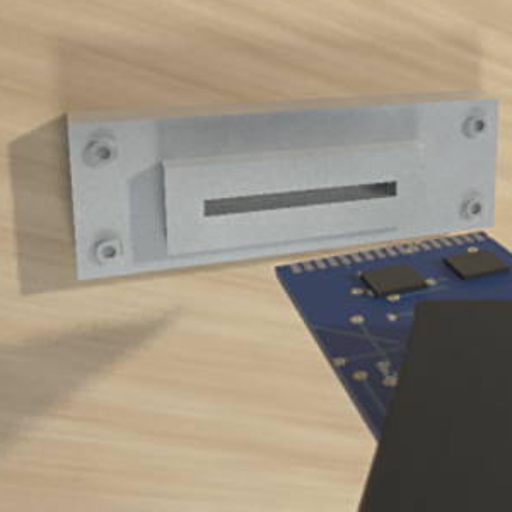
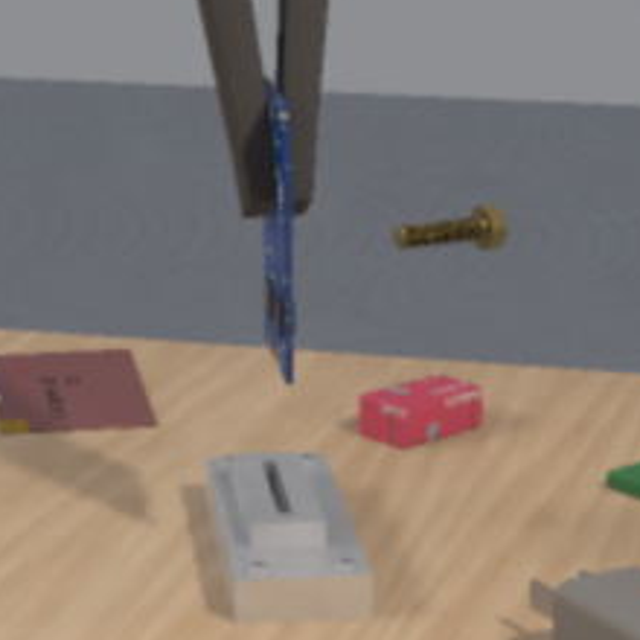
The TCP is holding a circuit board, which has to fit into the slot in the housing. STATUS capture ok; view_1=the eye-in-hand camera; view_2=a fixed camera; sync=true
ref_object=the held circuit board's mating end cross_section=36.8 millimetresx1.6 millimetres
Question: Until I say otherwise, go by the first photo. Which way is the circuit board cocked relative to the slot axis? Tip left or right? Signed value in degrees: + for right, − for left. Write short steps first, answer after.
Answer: Tip at (384, 251)
10 mm back along its center line: (405, 274)
If it were straight, that would be at (404, 274)
The difference has a component of 1.2 px right
At about 6.06 px/mm, that's 1.2 / 6.06 = 0.2 mm
Its rear end leans asin(0.2 / 10) = 1° that way, so its tip points left
Answer: -1
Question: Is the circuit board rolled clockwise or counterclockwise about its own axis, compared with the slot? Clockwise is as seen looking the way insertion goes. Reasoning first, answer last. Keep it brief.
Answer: Across its tip, its midline runs from (274, 270) to (482, 234)
Matched to the slot, that would run from (274, 267) to (482, 237)
So it's rolled about 2° counterclockwise
Answer: counterclockwise
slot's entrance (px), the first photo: (304, 198)
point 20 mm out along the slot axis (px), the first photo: (332, 232)
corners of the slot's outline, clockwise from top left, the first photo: (203, 200), (397, 180), (396, 196), (204, 217)
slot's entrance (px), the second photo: (276, 486)
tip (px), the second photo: (278, 361)
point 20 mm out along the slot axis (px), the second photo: (276, 404)
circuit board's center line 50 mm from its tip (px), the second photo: (276, 146)
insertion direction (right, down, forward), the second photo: [0.01, 0.95, 0.31]
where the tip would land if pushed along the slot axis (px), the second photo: (279, 493)
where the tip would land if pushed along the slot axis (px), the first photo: (332, 194)
